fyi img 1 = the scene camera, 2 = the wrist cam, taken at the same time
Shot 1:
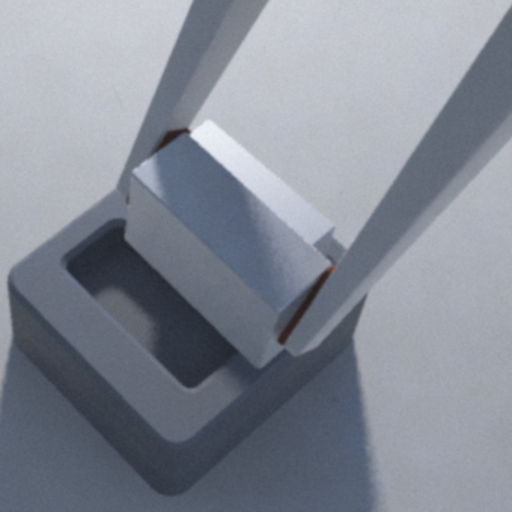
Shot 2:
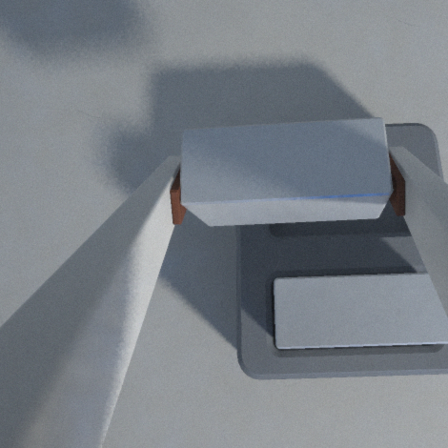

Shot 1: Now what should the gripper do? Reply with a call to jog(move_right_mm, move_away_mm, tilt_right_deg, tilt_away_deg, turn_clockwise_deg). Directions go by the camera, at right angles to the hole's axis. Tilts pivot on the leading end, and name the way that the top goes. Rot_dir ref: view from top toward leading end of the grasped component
jog(-16.8, 10.6, -2, 2, 0)
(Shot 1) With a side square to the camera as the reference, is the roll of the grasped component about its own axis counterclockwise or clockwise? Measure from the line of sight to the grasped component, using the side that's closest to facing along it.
clockwise
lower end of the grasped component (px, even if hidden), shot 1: (214, 281)
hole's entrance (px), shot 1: (153, 301)
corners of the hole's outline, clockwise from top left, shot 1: (62, 263), (118, 219), (247, 340), (190, 389)
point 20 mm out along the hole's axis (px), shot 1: (155, 268)
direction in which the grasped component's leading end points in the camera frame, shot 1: [-0.01, 0.54, 0.84]
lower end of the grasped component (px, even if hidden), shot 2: (290, 189)
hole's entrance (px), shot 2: (343, 200)
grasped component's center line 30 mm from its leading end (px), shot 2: (284, 165)
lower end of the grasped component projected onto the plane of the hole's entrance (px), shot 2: (291, 210)
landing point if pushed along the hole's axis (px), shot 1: (205, 339)
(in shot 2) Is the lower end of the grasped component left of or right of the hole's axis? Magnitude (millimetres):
left, 19.6 mm
